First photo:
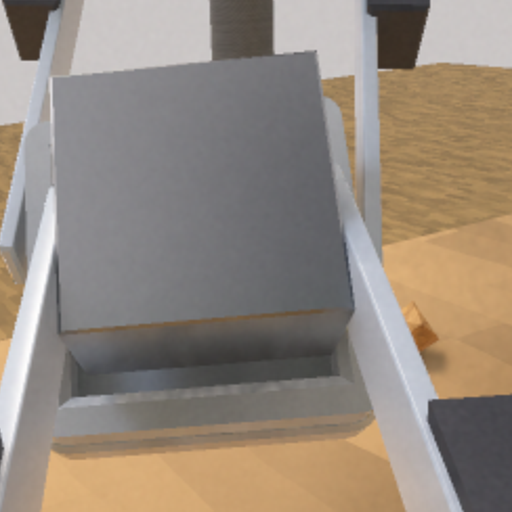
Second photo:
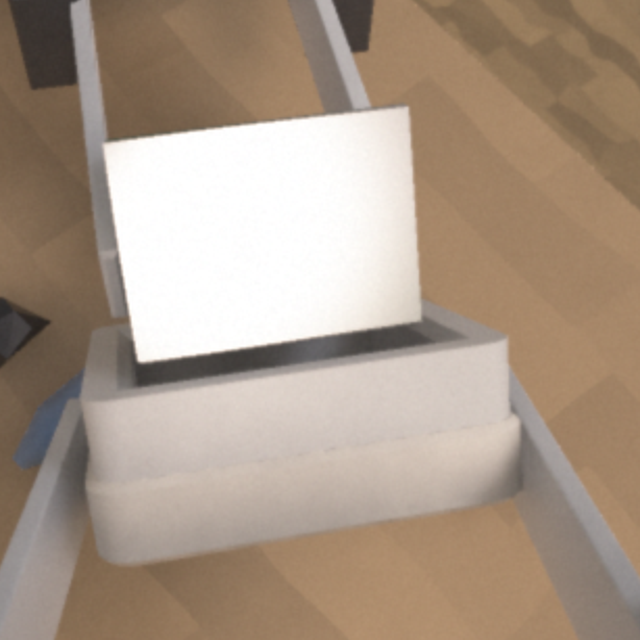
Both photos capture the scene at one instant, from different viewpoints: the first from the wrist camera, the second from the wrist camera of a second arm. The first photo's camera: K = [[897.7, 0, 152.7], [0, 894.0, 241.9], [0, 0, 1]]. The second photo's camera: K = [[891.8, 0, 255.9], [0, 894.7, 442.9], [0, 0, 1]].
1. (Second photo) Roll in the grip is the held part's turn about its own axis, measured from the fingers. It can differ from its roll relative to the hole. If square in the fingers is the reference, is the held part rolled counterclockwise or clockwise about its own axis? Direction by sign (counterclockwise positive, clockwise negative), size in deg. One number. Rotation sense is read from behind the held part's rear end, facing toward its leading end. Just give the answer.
1
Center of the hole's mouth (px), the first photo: (193, 256)
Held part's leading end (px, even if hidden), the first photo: (198, 251)
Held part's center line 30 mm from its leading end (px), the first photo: (193, 186)
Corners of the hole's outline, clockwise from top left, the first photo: (60, 152), (306, 129), (341, 373), (69, 395)
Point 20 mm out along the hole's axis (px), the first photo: (189, 217)
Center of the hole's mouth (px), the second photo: (268, 332)
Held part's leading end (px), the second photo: (261, 321)
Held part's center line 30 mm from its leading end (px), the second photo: (239, 132)
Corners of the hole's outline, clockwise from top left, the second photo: (128, 329), (367, 295), (452, 337), (130, 385)
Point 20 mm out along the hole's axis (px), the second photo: (254, 210)
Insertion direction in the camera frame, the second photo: [0.12, 0.94, 0.31]
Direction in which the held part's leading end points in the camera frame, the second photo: [0.12, 0.94, 0.31]
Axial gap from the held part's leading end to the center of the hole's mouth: 2 mm
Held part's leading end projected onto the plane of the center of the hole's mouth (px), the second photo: (262, 334)
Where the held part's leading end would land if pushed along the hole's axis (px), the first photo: (198, 255)
